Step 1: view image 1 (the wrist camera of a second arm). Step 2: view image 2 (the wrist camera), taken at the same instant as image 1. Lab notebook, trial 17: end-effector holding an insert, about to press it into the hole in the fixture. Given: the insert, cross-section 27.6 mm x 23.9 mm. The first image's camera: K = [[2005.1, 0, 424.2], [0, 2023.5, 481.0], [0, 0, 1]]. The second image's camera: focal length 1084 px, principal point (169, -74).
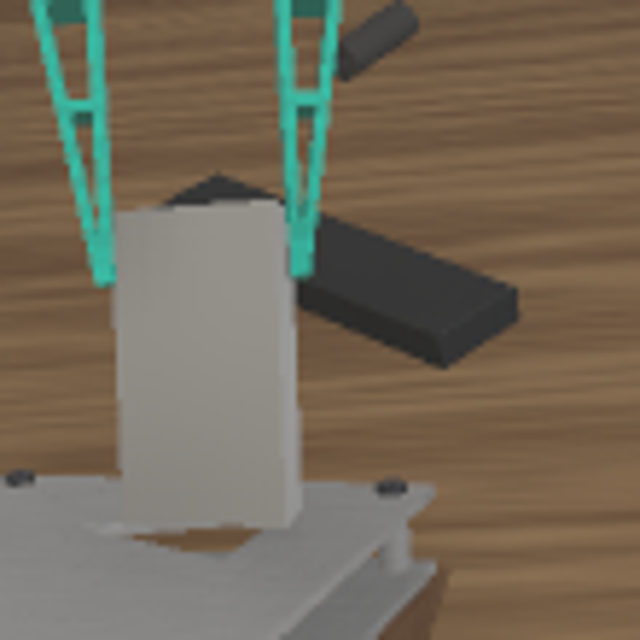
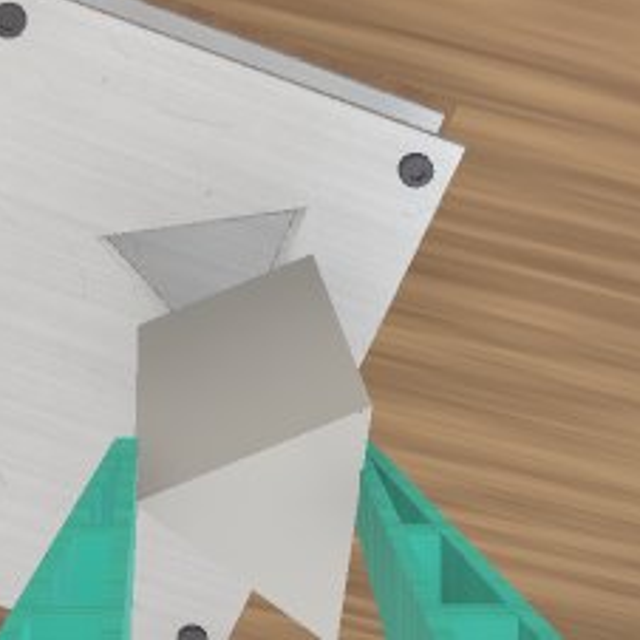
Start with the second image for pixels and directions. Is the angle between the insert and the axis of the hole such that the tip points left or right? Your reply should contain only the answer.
left

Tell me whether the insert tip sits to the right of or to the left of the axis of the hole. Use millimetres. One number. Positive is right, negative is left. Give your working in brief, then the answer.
Tip at (245, 338), hole at (209, 277)
Gap along the axis ≈ 2.9 mm
Pushed straight in, it lands at (244, 326)
Its miss has a component of 30.2 px right
Scale that way ≈ 6.74 px/mm
Offset = 30.2 / 6.74 = 4.5 mm
So: 4.5

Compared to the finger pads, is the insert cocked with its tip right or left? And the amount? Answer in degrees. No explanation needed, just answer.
1° left

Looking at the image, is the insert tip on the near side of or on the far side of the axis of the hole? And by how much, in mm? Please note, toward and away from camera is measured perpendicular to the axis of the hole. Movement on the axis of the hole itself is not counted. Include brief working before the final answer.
The second image: tip at (245, 338), hole at (209, 277)
The first image: tip at (237, 520), hole at (199, 530)
Let g be the gap along the axis, d the offset away from the second image's camera, and s the offset to the right in the second image
s ≈ 4.5 mm
In the second image it looks 8.7 mm out along the axis: 0.51 g + 0.86 d - 0.02 s = 8.7
In the first image it looks 1.0 mm out along the axis: 0.97 g - 0.23 d + 0.02 s = 1.0
Solving: g = 2.9 mm, d = 8.5 mm
So: 8.5 mm to the far side

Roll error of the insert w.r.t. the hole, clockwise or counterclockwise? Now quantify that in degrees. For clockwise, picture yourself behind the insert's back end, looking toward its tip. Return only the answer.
14° counterclockwise

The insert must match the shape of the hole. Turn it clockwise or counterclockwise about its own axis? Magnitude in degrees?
14° clockwise

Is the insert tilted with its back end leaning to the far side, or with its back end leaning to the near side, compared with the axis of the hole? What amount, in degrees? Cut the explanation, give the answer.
8° to the near side

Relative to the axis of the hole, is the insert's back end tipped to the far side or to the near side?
near side
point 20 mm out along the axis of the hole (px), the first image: (191, 390)
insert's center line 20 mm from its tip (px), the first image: (231, 375)
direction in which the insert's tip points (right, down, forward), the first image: [0.03, 1.00, 0.07]
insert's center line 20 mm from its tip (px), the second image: (259, 409)
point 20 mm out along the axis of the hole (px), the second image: (215, 360)
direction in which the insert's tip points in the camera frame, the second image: [-0.02, -0.08, 1.00]
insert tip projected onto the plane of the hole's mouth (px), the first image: (238, 541)
